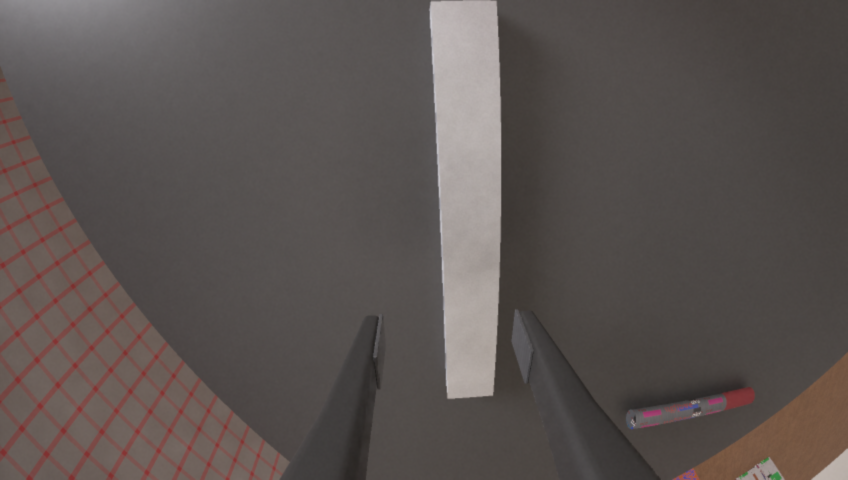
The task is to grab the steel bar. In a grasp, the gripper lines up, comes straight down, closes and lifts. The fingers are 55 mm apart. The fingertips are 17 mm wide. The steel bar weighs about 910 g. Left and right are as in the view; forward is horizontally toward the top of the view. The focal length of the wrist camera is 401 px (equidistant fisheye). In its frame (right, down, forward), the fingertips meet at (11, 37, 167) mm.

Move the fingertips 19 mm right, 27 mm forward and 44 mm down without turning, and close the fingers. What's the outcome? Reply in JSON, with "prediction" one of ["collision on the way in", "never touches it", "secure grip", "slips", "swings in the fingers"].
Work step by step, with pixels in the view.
Open fingertips: (427, 230) and (536, 228)
Their height above the table: 11 mm
Way in: clear.
The fingers overlap it by 9 mm from their tips.
Width at the pads: 27 mm
Once gripped, the pads press on it head-on.
Weight: about 910 g
Center of mass: (469, 227), 1 mm horizontally from the middle of where it's gripped
The pads can hold that.
Answer: {"prediction": "secure grip"}
